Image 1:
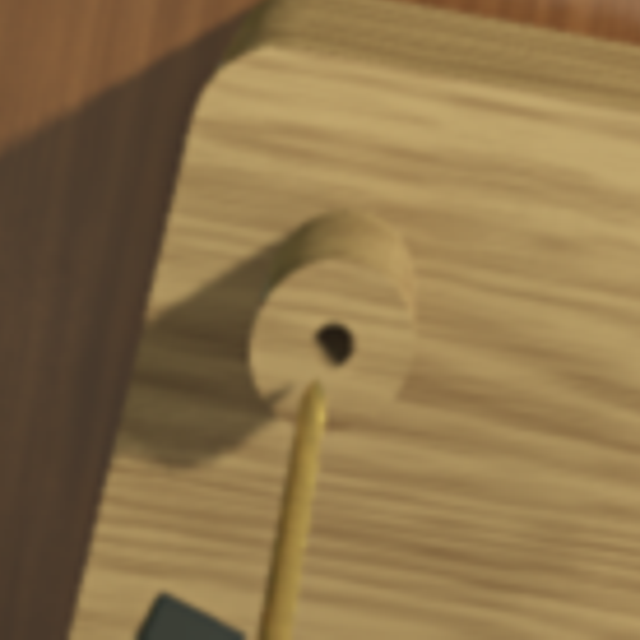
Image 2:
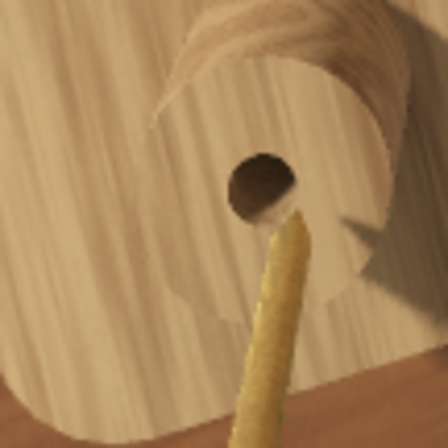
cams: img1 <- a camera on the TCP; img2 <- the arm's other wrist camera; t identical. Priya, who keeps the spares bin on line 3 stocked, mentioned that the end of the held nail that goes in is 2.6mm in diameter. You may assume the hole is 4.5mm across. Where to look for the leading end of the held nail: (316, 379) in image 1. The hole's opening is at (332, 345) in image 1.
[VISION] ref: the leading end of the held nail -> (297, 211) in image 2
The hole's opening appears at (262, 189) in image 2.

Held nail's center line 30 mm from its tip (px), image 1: (282, 589)
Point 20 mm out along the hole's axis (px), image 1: (317, 453)
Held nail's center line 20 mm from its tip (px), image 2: (260, 415)
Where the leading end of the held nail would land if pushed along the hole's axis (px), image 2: (302, 192)
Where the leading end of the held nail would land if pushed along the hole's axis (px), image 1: (318, 368)
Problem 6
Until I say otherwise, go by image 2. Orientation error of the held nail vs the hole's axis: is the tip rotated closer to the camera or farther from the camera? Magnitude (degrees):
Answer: Farther, 1°
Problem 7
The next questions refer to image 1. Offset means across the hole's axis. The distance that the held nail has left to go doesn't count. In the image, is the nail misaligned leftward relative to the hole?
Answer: Yes
